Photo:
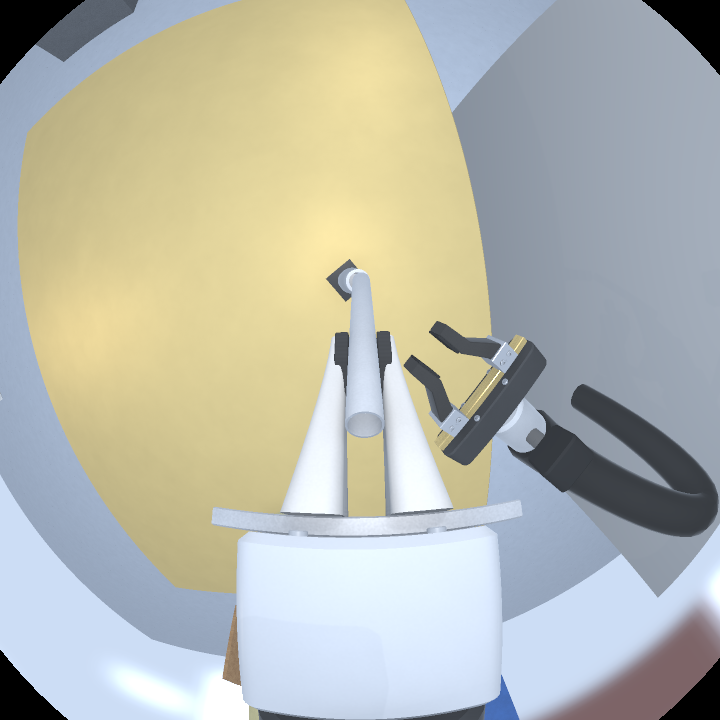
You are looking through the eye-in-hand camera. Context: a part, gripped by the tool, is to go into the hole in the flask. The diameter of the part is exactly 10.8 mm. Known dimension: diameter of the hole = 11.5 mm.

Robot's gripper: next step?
Tilt the part's tail end 4.5° to the right and 18.6° toward the top of the picture, pivoting on its leading end. Move the part 1.4 mm to the left. Then guide it straight in.

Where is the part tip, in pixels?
[361, 280]

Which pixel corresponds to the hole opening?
[357, 281]

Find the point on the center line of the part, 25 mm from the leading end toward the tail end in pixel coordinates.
[361, 295]

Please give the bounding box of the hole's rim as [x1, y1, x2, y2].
[349, 272, 366, 289]

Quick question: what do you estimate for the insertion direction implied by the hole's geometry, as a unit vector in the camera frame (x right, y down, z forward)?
[-0.10, -0.30, 0.95]

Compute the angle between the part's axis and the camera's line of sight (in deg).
18.8°

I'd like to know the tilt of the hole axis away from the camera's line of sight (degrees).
4.6°

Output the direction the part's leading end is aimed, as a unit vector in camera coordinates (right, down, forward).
[-0.01, -0.59, 0.81]

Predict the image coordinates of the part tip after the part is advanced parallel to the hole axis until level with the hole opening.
[360, 280]
